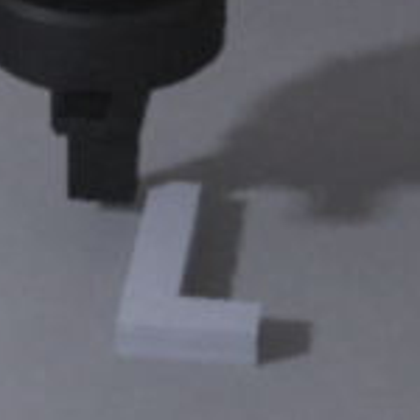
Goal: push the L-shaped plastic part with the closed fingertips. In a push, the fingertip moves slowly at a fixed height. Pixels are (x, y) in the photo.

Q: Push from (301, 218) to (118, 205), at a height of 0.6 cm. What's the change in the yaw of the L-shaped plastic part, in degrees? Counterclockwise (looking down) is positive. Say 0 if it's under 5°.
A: 34
